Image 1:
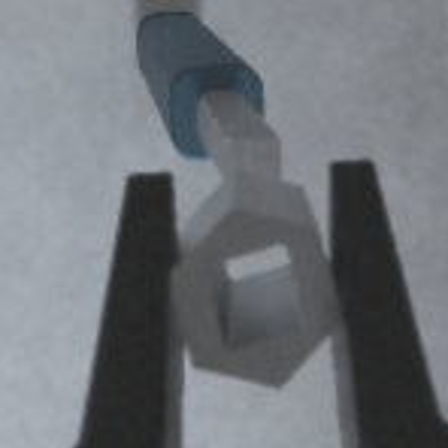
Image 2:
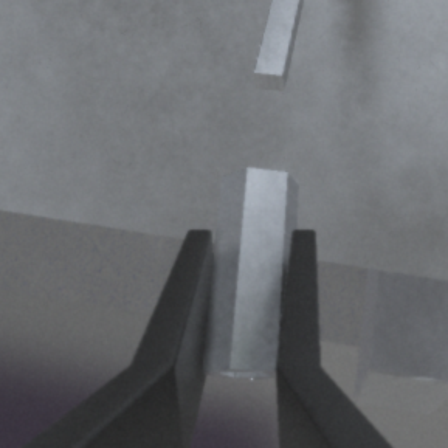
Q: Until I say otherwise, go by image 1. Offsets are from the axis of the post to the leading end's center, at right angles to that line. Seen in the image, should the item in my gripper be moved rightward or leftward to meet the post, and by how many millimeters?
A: Rightward, 3 mm
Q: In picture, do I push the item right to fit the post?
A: Yes
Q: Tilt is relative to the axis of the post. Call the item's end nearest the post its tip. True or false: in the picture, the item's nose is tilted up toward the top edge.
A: False
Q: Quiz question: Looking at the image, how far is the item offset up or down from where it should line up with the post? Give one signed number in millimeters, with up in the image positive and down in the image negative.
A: -3 mm
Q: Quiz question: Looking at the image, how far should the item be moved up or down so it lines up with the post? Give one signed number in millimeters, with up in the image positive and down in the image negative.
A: +3 mm
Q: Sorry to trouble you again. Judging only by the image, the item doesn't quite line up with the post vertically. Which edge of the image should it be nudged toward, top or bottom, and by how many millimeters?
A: Top, 3 mm
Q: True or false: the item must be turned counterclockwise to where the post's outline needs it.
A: False
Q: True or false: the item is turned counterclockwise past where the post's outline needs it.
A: True
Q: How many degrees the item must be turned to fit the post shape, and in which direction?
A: 13° clockwise
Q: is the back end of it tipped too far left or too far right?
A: left
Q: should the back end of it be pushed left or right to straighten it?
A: right
